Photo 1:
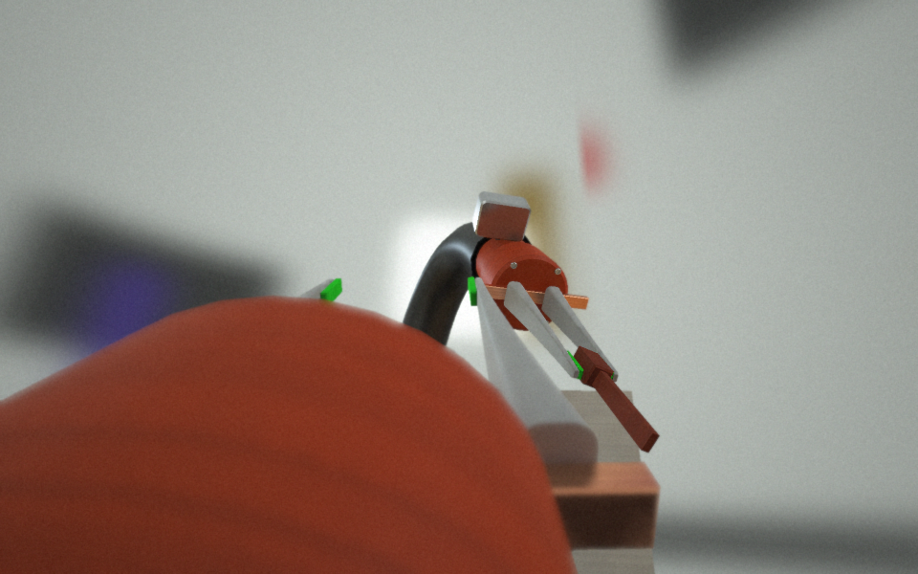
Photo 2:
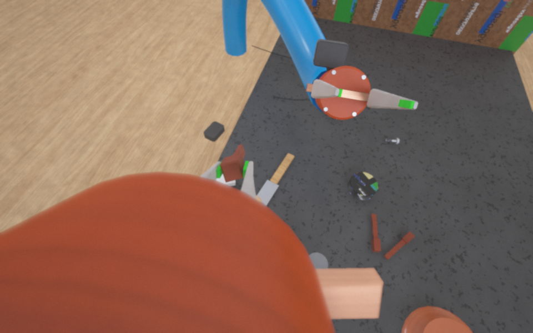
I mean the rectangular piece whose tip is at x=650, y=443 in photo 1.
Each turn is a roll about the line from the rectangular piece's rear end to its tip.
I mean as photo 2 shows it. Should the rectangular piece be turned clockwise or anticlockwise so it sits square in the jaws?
Clockwise
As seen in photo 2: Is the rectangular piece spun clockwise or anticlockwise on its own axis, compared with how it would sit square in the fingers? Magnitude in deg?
16 degrees anticlockwise
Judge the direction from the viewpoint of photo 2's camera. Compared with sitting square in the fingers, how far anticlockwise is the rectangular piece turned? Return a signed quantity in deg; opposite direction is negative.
+16
